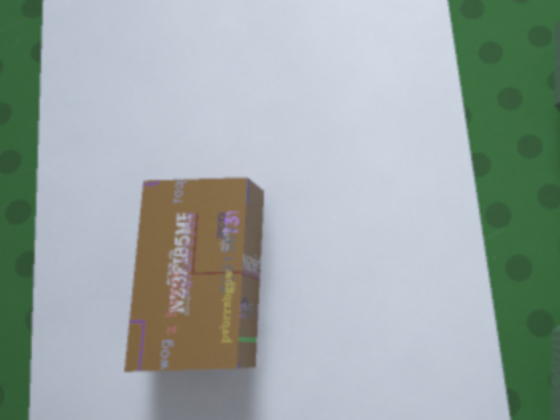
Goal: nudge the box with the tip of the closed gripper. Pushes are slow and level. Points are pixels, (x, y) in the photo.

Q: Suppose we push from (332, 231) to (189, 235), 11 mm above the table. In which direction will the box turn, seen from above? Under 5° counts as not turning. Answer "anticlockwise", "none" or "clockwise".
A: anticlockwise

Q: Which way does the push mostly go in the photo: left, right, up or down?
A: left
